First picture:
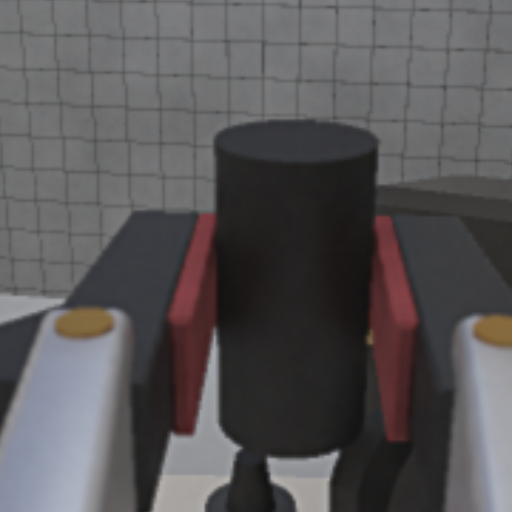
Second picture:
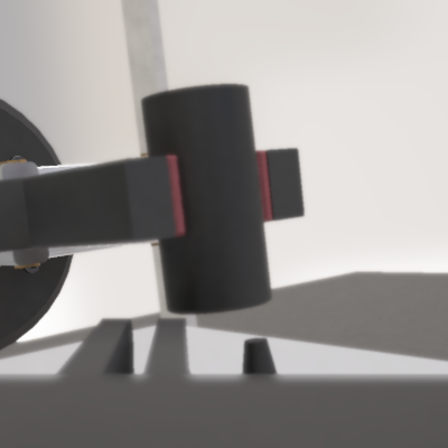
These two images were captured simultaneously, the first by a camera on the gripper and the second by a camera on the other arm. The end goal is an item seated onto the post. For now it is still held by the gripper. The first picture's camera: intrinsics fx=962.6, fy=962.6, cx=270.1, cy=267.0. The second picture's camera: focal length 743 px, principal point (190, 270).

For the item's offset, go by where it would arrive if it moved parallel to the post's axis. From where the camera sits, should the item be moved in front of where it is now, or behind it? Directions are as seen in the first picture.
behind

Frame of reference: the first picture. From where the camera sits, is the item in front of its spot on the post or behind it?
in front

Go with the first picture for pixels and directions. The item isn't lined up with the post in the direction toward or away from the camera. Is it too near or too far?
Too near

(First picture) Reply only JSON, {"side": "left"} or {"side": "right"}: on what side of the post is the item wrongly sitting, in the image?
{"side": "right"}
